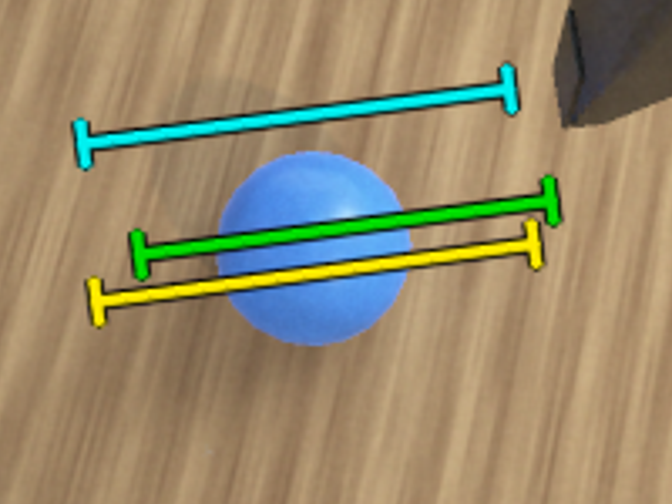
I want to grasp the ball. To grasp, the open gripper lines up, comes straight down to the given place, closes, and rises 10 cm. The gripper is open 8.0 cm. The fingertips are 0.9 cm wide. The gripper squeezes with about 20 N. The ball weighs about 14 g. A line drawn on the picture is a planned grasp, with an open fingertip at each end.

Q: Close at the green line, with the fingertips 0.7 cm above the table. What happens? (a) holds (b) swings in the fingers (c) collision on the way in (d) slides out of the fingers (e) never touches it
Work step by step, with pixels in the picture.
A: Open fingertips: [139, 254] and [551, 200]
Way in: clear.
The fingers overlap it by 2.8 cm from their tips.
Width at the pads: 3.5 cm
Once gripped, the pads press on it head-on.
Weight: about 14 g
Center of mass: [313, 248], 0.6 cm horizontally from the middle of where it's gripped
The pads can hold that.
Answer: a
